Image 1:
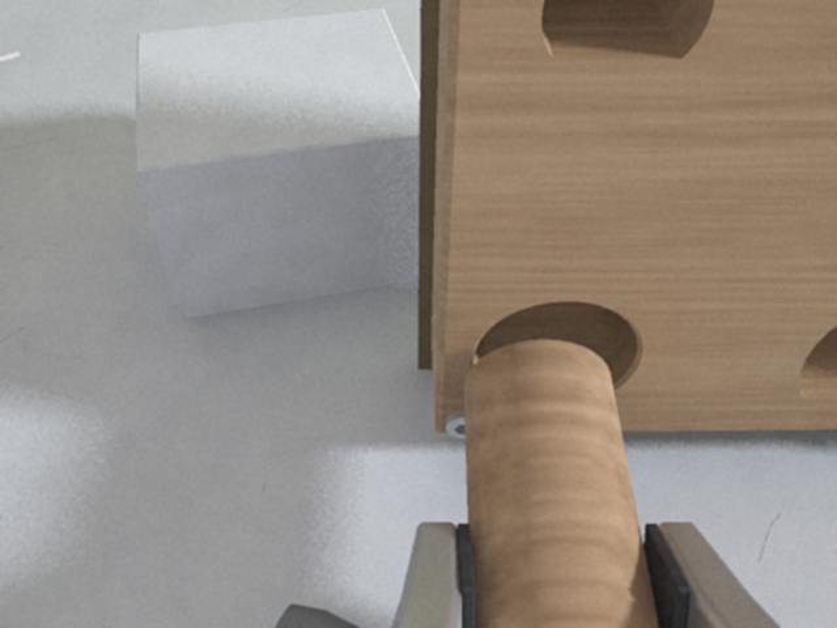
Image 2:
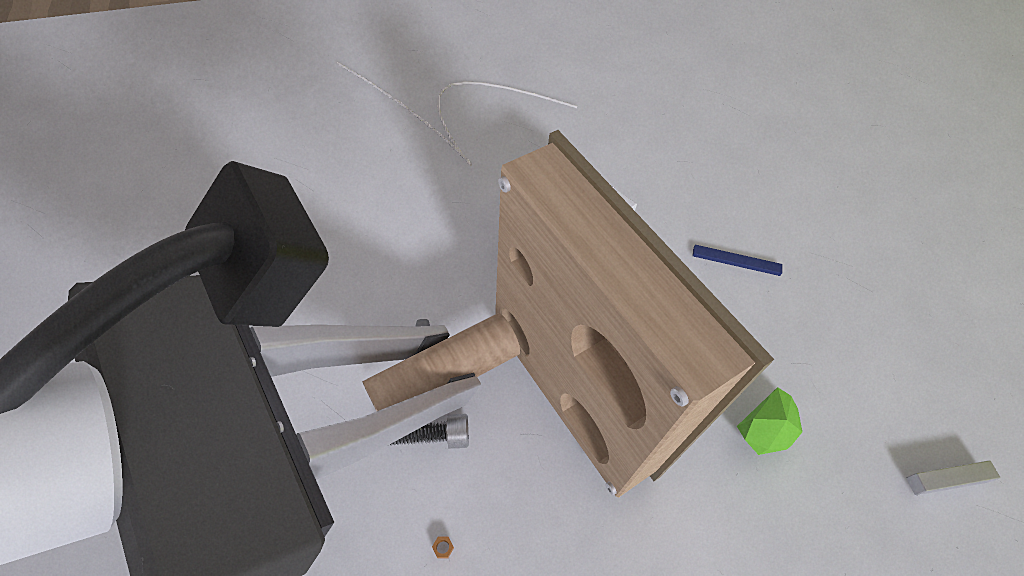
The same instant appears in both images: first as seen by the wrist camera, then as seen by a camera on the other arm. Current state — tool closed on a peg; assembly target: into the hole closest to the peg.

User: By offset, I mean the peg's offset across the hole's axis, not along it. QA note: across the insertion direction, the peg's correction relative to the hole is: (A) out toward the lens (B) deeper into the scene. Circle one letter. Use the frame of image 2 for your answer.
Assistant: A

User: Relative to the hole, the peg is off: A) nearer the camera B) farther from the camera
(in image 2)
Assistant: B

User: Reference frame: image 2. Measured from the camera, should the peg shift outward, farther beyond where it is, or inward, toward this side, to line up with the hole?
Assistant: Inward
